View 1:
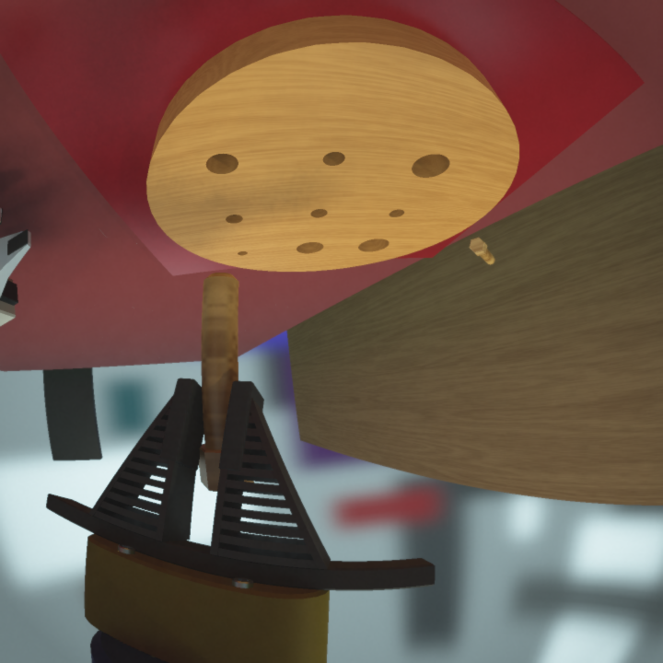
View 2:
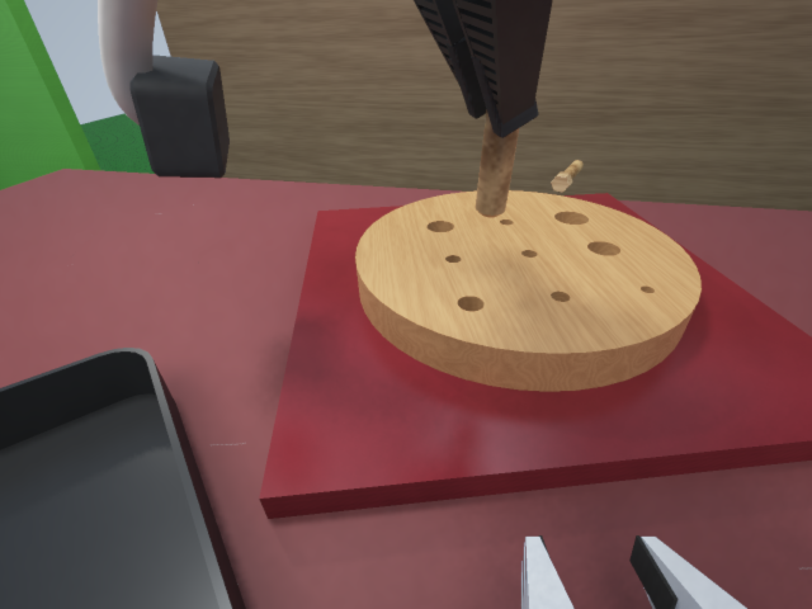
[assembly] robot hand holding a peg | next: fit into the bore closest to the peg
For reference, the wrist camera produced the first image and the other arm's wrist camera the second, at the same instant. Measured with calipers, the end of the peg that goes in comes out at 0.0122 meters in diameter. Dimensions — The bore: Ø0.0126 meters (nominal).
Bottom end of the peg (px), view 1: (221, 276)
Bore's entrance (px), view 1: (222, 164)
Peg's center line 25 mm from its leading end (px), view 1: (219, 350)
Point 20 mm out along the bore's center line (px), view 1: (220, 206)
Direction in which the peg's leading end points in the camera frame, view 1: [-0.04, -0.99, 0.13]
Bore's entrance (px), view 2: (470, 303)
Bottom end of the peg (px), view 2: (489, 212)
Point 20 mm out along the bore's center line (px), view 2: (473, 266)
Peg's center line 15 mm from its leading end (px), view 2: (494, 177)
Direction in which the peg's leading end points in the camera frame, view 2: [0.00, 0.77, 0.64]
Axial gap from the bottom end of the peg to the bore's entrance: 45.1 mm
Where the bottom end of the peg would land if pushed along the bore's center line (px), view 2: (480, 303)
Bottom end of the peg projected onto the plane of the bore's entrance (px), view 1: (222, 171)

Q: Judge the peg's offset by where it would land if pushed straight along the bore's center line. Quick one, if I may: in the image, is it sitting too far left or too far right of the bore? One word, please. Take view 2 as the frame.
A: right

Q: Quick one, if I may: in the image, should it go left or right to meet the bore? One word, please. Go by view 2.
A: left

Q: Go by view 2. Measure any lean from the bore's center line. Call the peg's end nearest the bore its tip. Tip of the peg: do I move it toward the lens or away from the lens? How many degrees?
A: Toward the lens, 4°

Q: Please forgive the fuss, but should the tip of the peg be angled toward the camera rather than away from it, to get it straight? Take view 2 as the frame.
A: Yes

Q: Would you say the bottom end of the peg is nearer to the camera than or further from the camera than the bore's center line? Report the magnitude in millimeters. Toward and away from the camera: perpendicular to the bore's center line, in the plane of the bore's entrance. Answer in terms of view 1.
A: Further, 4.7 mm

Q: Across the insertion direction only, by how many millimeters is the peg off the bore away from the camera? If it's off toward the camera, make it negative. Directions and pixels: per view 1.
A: +4.7 mm
